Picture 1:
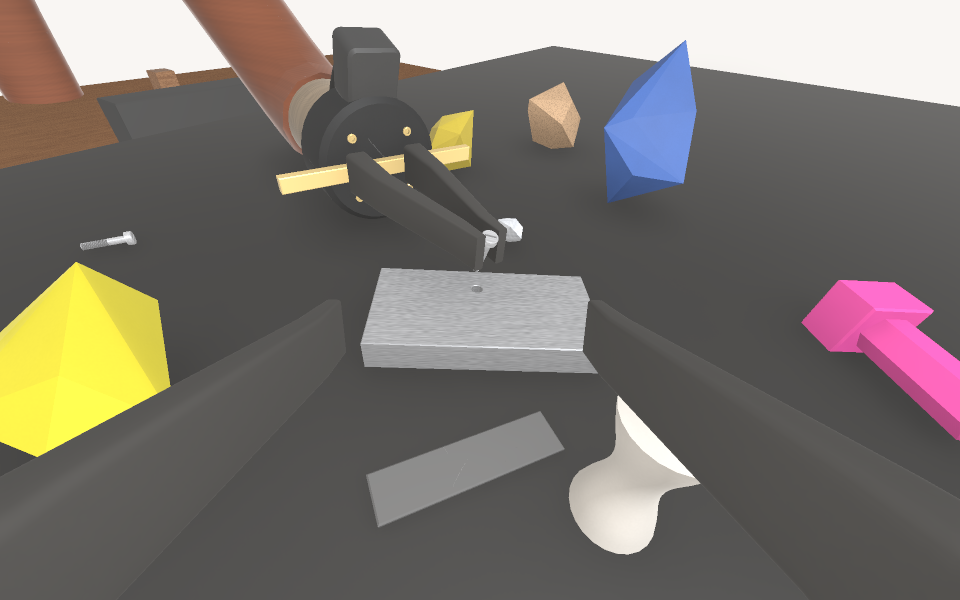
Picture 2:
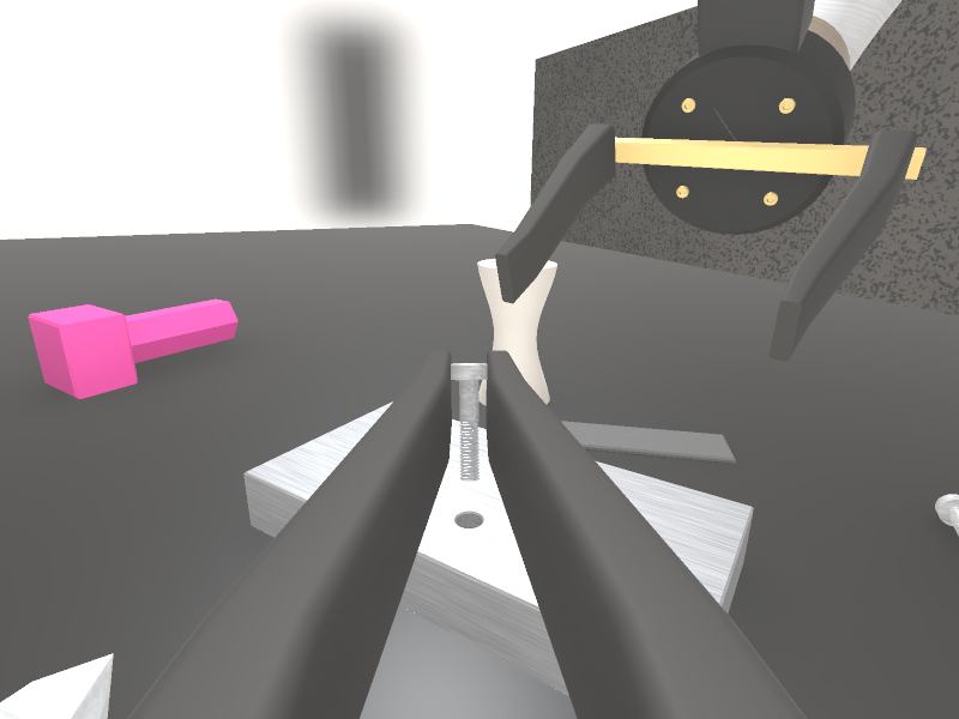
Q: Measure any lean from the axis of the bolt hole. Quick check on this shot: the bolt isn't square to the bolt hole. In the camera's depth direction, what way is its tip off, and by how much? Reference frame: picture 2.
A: Toward the camera, 20°

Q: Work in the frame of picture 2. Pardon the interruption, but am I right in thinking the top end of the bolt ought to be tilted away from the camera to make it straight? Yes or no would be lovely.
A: No

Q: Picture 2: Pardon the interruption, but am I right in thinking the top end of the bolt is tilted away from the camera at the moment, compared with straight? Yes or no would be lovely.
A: Yes

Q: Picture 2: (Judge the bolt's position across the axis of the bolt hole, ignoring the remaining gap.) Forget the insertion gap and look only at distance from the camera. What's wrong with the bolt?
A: Too close to the camera.

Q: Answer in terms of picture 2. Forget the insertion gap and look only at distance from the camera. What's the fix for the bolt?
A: Move it away from the camera.

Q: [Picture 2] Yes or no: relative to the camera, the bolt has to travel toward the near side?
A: No
